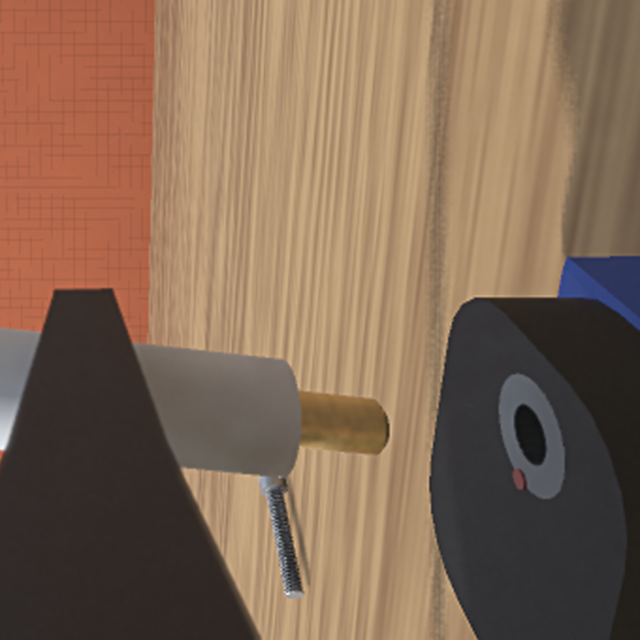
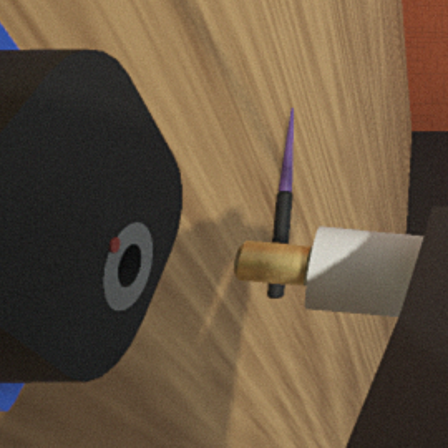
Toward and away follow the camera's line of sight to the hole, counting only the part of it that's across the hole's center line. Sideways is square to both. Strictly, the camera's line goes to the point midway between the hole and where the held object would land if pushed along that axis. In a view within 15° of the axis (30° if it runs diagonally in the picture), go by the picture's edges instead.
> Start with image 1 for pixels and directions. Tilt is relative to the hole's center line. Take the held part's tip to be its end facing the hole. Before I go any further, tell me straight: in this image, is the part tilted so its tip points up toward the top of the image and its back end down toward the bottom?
No

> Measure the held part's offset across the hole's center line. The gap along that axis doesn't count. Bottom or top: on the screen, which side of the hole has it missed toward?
top

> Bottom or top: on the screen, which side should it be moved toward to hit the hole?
bottom

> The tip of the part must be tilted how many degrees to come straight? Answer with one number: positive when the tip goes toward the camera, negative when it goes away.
+7°
